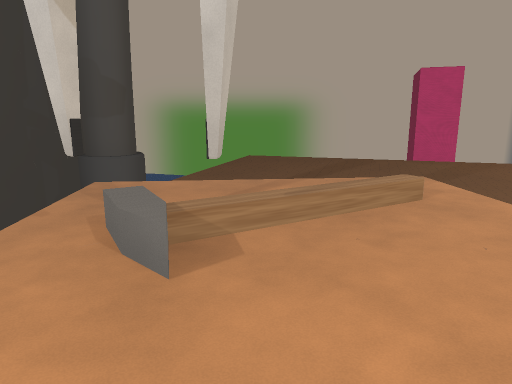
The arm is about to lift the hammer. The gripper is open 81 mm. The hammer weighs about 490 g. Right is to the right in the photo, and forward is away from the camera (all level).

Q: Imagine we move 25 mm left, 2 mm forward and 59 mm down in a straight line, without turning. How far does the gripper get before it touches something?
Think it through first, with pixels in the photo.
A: Path of the gripper's tip: [142, 156] to [109, 251]
Height above the table: 51 mm to -8 mm
After 34 mm, a finger hits the hammer at [190, 209].
Answer: About 34 mm
